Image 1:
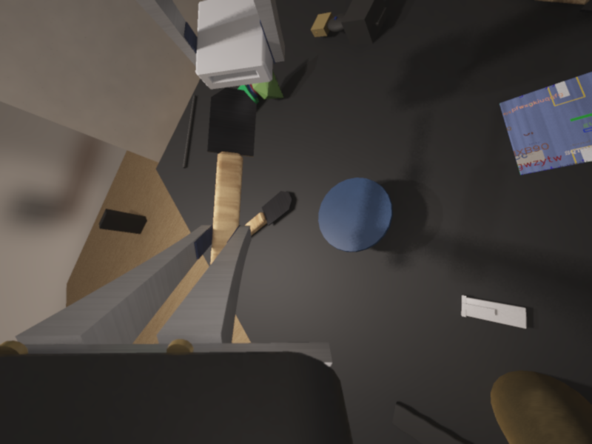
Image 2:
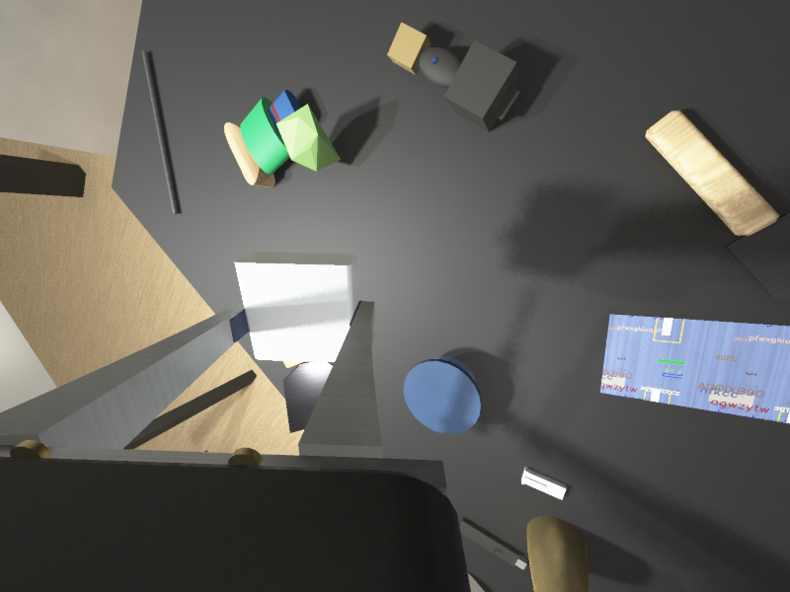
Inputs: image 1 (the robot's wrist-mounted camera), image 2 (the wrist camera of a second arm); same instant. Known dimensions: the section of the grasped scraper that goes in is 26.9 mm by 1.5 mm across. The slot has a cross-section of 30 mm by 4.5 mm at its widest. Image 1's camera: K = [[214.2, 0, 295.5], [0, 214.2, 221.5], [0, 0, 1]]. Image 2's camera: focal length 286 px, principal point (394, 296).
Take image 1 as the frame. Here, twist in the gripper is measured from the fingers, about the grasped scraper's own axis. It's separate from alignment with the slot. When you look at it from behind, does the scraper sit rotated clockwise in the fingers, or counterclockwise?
clockwise

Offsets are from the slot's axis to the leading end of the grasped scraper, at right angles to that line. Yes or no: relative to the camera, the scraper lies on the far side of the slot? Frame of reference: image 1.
Yes

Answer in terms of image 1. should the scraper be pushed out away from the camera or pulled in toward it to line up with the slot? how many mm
pulled in toward the camera, 1.9 mm

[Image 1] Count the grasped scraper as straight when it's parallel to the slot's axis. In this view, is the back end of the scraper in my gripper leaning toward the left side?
Yes

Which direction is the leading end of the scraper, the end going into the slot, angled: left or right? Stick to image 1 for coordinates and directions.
right

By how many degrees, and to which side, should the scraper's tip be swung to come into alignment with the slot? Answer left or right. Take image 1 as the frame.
2 degrees, left

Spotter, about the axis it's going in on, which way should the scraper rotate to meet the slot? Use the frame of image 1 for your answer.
Counterclockwise

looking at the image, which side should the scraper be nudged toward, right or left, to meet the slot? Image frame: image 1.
left

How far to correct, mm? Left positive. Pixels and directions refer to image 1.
1.2 mm

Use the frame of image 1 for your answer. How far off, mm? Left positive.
-1.2 mm
